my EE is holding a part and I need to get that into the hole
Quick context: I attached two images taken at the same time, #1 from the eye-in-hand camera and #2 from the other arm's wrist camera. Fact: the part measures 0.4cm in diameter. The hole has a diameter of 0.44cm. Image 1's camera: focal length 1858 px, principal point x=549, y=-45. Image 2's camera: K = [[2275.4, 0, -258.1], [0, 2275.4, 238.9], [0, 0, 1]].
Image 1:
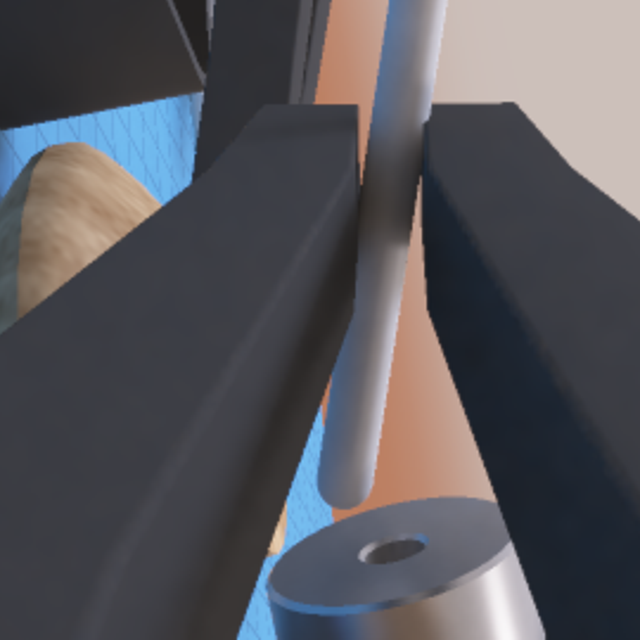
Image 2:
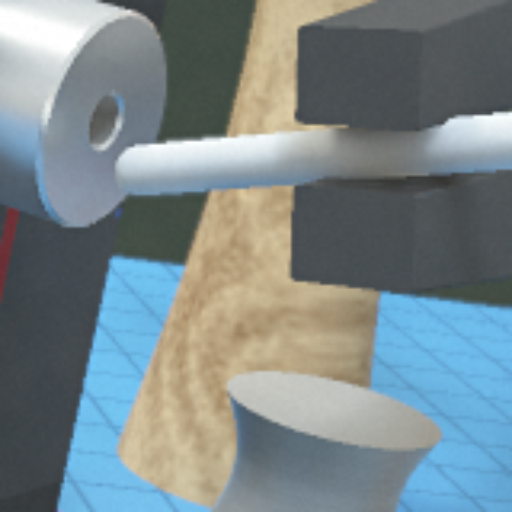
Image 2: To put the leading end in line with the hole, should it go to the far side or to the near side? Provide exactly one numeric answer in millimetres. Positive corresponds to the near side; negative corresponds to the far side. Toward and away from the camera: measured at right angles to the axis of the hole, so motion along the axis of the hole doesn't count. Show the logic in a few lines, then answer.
Image 2: leading end at x=119, y=172, hole at x=106, y=121
Image 1: leading end at x=340, y=507, hole at x=394, y=548
Let g be the gap along the axis, d the offset away from image 2's camera, and s the offset downward in image 2
s ≈ 3.6 mm
In image 2 it looks 2.2 mm out along the axis: 0.87 g + 0.5 d - 0.01 s = 2.2
In image 1 it looks 3.6 mm out along the axis: 0.93 g - 0.34 d + 0.12 s = 3.6
Solving: g = 3.1 mm, d = -0.9 mm
Answer: -0.9
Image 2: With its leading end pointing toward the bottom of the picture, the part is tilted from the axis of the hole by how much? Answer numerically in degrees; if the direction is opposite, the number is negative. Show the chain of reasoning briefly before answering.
Leading end at x=119, y=172
30 mm back along its center line: x=473, y=144
If it were straight, that would be at x=463, y=284
The difference has a component of 136.5 px toward the top of the picture
At about 13.84 px/mm, that's 136.5 / 13.84 = 9.9 mm
Its tail end leans asin(9.9 / 30) = 19° that way, so its leading end points toward the bottom of the picture
Answer: 19
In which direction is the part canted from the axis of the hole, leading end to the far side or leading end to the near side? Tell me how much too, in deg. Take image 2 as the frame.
5° to the far side
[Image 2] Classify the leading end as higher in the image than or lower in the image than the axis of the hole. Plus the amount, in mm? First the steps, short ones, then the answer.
Leading end at x=119, y=172, hole at x=106, y=121
Gap along the axis ≈ 3.1 mm
Pushed straight in, it lands at x=87, y=162
Its miss has a component of 44.2 px toward the bottom of the picture
Scale that way ≈ 12.24 px/mm
Offset = 44.2 / 12.24 = 3.6 mm
Answer: 3.6 mm lower
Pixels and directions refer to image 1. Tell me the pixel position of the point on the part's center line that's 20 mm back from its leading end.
x=382, y=233
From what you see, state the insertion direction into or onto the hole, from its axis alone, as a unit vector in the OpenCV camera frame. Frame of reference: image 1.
[0.19, 0.98, 0.08]
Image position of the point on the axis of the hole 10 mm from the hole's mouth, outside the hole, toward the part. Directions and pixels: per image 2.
x=211, y=154
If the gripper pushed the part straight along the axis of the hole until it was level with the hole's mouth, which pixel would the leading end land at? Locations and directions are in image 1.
x=349, y=548
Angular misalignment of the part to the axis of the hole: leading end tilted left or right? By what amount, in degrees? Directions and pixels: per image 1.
20° left
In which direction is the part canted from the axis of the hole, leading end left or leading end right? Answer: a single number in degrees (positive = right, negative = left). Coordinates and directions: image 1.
-20
